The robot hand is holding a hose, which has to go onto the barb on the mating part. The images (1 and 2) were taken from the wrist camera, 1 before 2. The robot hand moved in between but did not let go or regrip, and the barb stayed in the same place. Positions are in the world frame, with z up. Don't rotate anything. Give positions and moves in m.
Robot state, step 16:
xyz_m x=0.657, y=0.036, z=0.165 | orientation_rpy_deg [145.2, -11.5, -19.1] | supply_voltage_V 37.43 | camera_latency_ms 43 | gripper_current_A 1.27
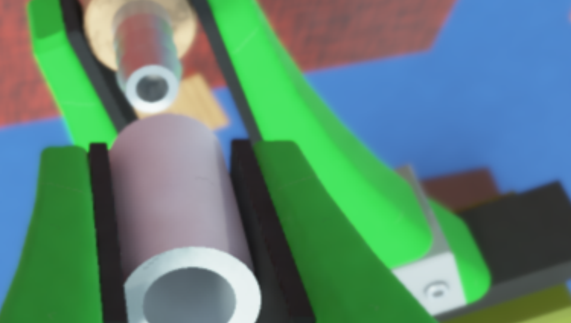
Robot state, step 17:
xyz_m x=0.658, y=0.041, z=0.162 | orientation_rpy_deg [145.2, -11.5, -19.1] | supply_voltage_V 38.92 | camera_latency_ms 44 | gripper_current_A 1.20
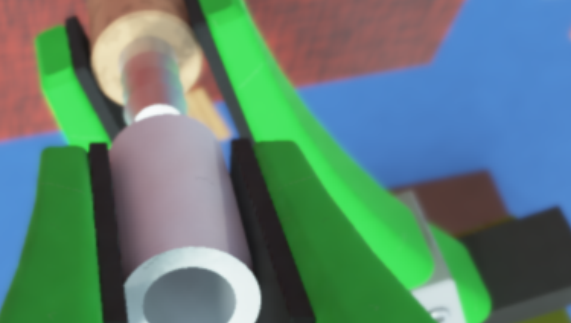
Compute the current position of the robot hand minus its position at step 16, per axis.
x=0.001, y=0.005, z=-0.003
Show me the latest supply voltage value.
38.92 V
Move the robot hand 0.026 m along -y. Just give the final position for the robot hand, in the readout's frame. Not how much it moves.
x=0.658, y=0.015, z=0.162
